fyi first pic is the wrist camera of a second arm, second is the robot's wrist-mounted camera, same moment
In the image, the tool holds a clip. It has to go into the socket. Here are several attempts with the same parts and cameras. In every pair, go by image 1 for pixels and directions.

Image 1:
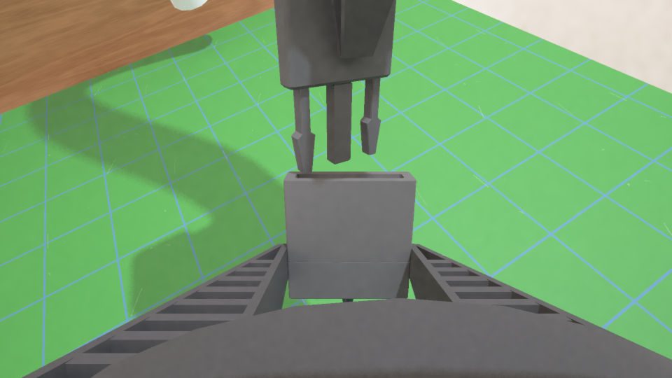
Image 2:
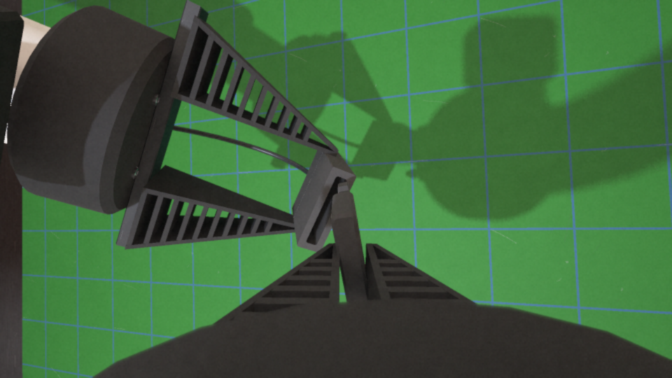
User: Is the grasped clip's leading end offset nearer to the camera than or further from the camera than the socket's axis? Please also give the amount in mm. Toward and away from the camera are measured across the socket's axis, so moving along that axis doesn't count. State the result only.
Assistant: 10 mm further

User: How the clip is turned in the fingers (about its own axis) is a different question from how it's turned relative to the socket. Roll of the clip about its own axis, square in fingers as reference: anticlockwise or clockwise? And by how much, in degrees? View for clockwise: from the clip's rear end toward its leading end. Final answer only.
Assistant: 10 degrees anticlockwise

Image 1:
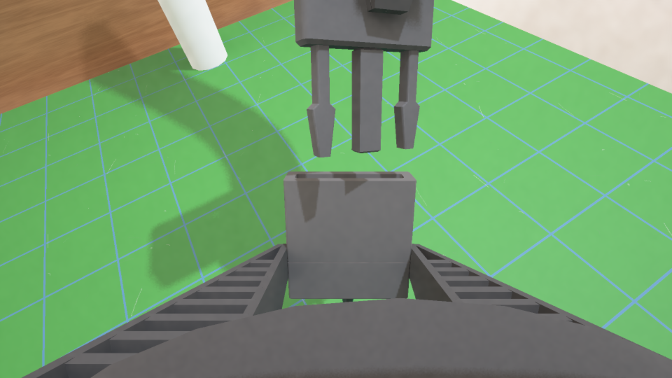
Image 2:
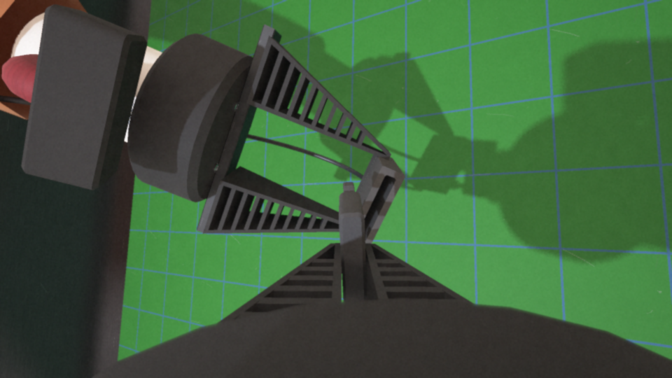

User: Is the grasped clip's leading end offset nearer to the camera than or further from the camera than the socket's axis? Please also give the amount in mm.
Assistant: 11 mm nearer

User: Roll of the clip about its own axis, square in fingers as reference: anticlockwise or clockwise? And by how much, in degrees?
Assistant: 3 degrees anticlockwise

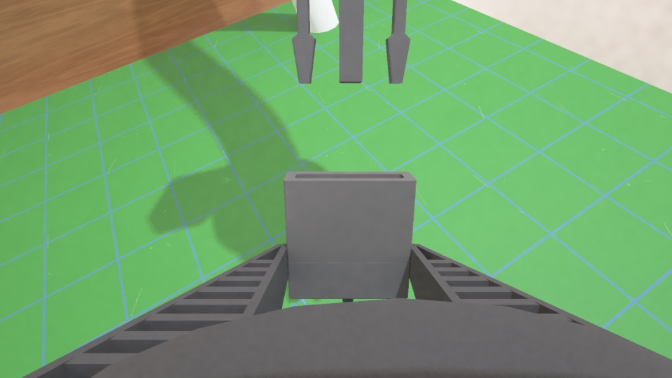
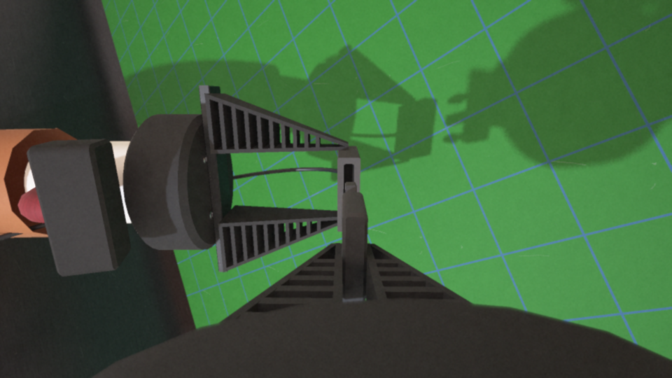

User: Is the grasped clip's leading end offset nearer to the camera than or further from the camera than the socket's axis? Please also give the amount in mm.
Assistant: 0 mm

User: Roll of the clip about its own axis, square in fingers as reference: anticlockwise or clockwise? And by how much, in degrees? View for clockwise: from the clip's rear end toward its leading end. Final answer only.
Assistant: 0 degrees

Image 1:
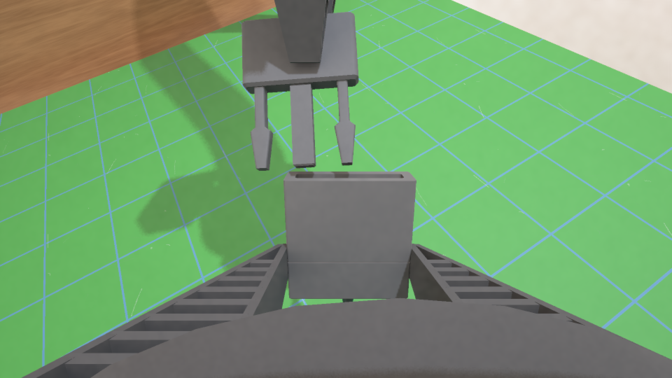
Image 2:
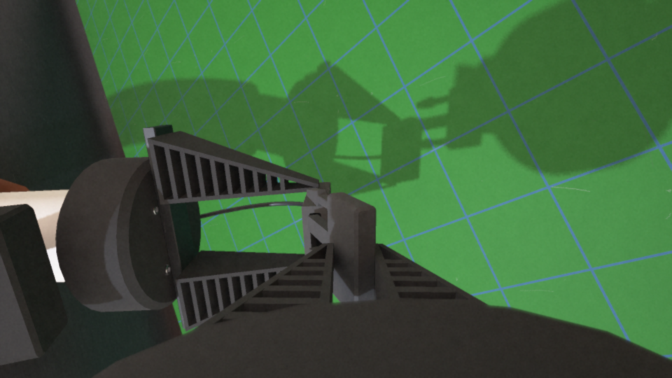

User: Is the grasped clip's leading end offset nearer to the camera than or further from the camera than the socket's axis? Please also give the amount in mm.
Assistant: 1 mm nearer

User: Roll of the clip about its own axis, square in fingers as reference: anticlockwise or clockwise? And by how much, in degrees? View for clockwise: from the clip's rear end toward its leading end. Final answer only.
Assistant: 1 degree anticlockwise

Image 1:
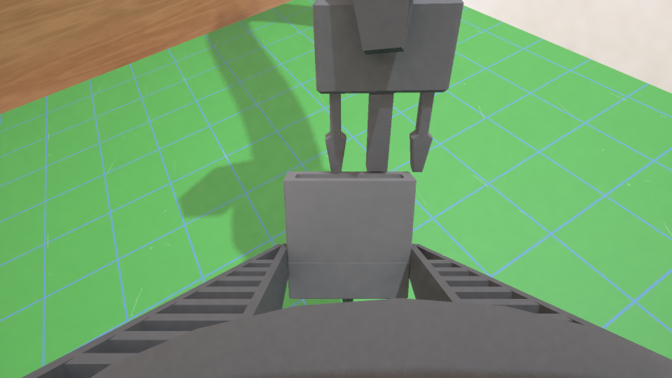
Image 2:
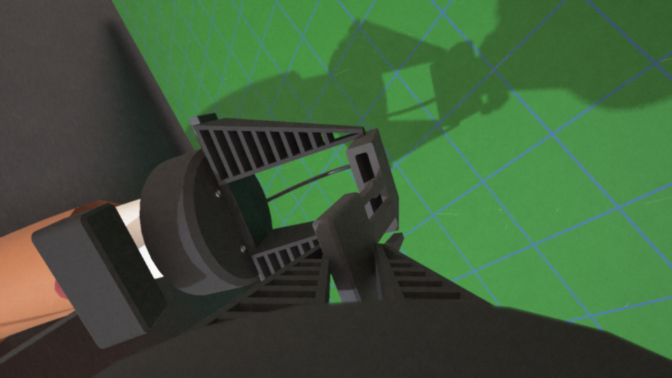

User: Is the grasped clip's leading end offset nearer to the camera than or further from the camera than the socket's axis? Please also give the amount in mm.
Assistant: 6 mm further

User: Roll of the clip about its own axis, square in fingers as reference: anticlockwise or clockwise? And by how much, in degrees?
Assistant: 21 degrees anticlockwise

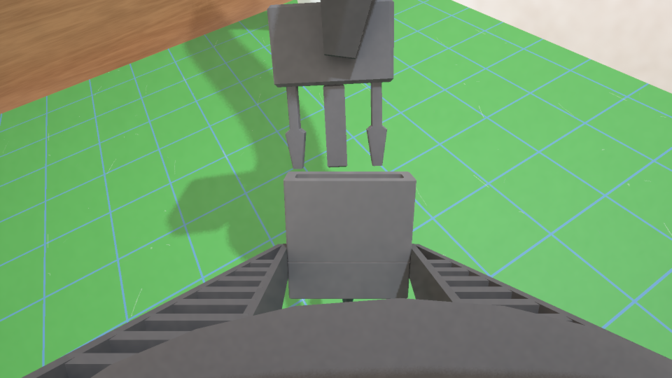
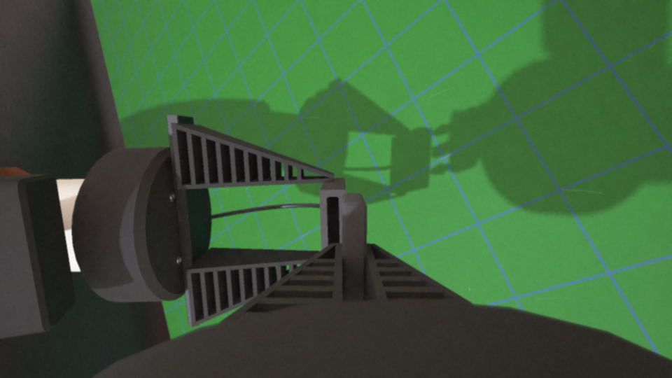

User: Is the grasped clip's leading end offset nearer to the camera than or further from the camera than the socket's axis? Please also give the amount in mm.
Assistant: 8 mm further

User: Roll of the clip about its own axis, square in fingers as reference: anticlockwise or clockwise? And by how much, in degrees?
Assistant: 0 degrees
